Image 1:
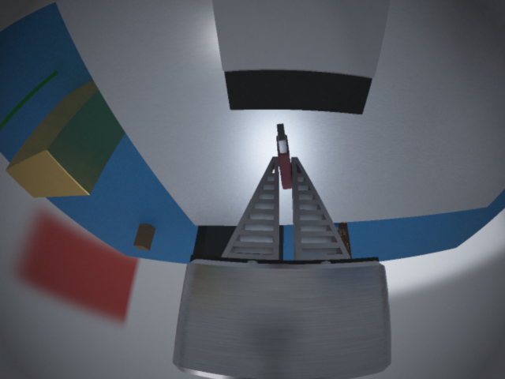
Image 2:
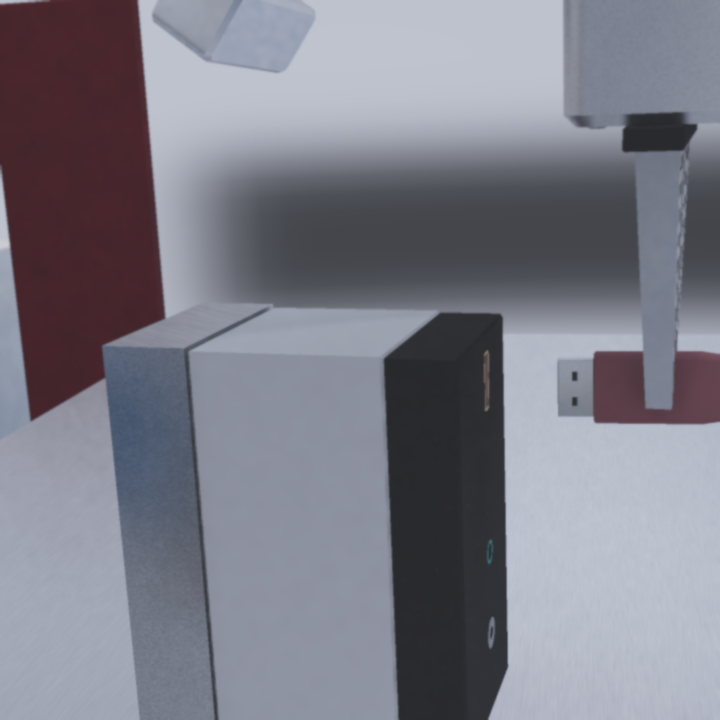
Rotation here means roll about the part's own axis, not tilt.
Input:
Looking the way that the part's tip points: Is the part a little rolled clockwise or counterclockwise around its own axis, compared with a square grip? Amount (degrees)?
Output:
Clockwise, 3°
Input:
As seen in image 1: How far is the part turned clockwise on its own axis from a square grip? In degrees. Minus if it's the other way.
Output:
-3
